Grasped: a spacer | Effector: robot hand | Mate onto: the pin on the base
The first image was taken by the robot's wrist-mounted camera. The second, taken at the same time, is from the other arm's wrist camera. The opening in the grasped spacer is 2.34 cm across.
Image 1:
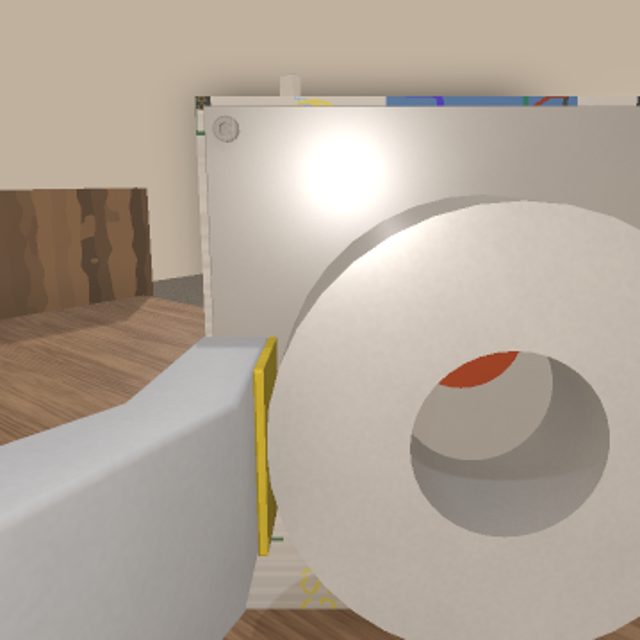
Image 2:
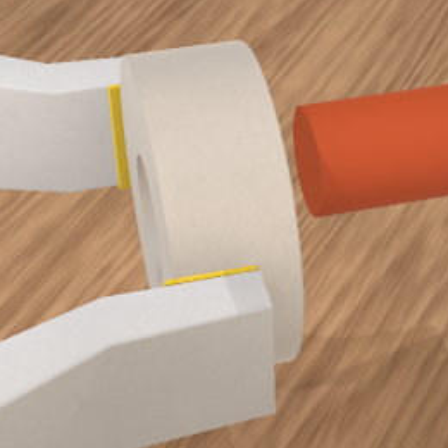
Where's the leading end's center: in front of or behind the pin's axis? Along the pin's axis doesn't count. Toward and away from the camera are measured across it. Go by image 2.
behind
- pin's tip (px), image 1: (463, 329)
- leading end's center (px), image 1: (474, 387)
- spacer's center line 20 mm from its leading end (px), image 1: (509, 445)
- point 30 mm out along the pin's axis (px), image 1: (513, 394)
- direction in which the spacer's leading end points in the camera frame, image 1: [0.00, -0.20, 0.98]
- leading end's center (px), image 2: (263, 202)
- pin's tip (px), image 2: (307, 161)
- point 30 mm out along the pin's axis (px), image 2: (137, 188)
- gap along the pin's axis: 8.1 mm
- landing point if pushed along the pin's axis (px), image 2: (307, 195)
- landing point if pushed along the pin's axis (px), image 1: (463, 370)
